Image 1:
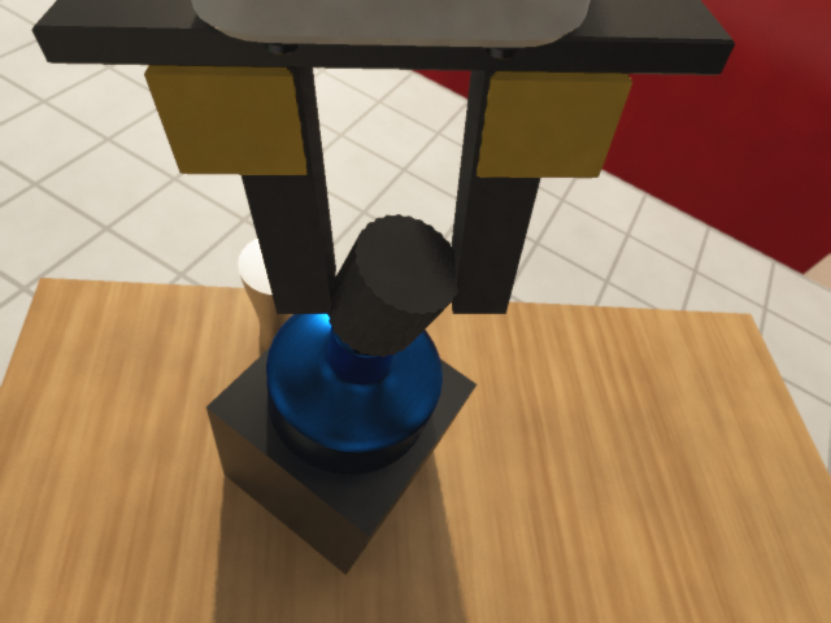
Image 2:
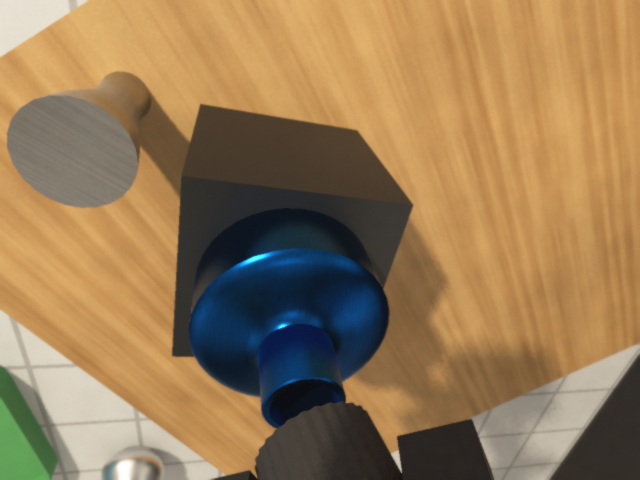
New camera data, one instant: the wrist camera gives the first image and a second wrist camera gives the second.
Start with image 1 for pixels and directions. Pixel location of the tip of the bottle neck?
(367, 326)

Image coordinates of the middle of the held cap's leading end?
(373, 310)

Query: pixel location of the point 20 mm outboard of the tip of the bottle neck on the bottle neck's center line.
(376, 285)

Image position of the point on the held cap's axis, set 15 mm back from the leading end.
(393, 285)

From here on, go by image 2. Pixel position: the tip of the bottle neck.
(304, 407)

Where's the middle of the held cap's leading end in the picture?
(314, 444)

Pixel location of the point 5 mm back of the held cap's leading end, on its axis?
(323, 465)

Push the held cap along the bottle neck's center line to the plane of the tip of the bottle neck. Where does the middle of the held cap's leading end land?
(308, 408)

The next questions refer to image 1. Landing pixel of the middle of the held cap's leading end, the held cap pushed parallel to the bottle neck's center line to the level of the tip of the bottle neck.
(369, 328)

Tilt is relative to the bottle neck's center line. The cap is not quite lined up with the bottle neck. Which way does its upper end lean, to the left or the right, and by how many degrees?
To the right, 12.0°

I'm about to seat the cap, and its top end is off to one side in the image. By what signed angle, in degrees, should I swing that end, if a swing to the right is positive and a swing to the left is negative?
-12.0°

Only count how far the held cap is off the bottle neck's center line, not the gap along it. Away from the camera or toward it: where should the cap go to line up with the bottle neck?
Away from it

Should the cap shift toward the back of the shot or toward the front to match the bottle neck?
Toward the back

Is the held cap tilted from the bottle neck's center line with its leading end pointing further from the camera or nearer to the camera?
Further

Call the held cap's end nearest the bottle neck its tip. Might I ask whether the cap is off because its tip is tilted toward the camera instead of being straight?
No

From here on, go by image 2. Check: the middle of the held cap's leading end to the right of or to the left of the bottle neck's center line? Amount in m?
0.0010 m right

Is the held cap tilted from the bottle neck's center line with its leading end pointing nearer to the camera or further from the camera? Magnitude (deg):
2.0° nearer

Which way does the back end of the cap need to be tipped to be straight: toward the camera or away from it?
The back end needs to be tipped toward the camera.
